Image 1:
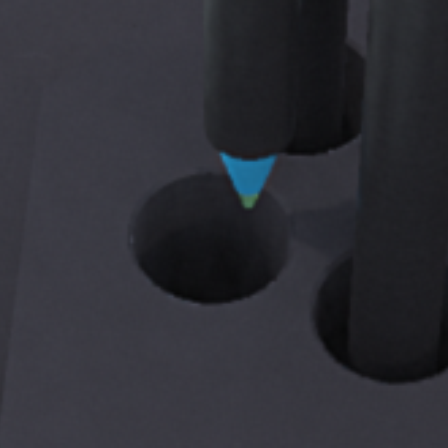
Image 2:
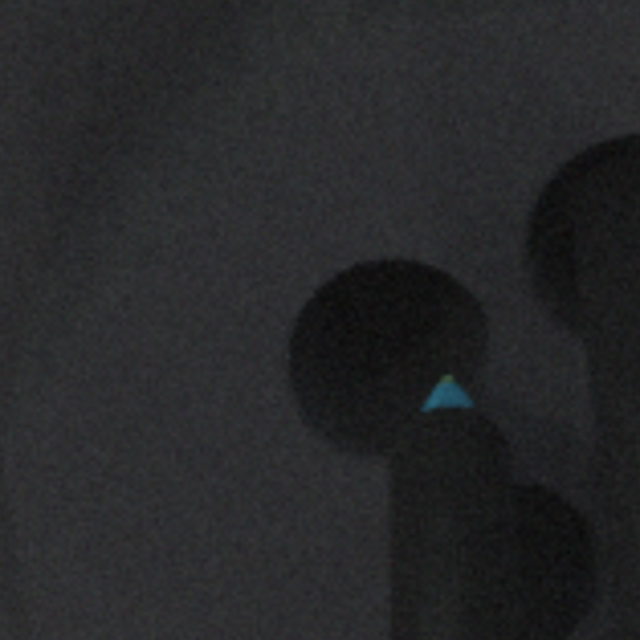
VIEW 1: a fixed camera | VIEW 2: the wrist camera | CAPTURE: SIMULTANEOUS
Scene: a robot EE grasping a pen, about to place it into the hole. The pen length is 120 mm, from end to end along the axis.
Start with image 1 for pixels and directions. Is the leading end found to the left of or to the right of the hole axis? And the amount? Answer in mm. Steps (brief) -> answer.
Leading end at (248, 204), hole at (211, 235)
Gap along the axis ≈ 2.1 mm
Pushed straight in, it lands at (248, 216)
Its miss has a component of 36.1 px to the right
Scale that way ≈ 10.09 px/mm
Offset = 36.1 / 10.09 = 3.6 mm
Final answer: Right, 3.6 mm
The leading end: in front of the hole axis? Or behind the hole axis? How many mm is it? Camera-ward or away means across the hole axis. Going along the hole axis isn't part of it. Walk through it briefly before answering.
Image 1: leading end at (248, 204), hole at (211, 235)
Image 2: leading end at (447, 380), hole at (392, 363)
Let g be the gap along the axis, d the offset away from image 1's camera, and s the offset to the right in image 1
s ≈ 3.6 mm
In image 1 it looks 3.0 mm out along the axis: 0.57 g + 0.82 d - 0.01 s = 3.0
In image 2 it looks 1.2 mm out along the axis: 0.42 g - 0.72 d + 0.55 s = 1.2
Solving: g = 2.0 mm, d = 2.3 mm
Final answer: Behind, 2.3 mm
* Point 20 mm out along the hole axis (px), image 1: (212, 114)
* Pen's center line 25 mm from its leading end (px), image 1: (250, 48)
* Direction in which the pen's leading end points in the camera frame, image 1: [0.06, 0.56, 0.83]
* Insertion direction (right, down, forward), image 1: [0.06, 0.56, 0.83]
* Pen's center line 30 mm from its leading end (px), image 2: (454, 576)
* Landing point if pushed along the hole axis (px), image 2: (447, 367)
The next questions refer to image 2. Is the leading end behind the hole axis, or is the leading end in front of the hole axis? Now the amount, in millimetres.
Behind, 0.5 mm
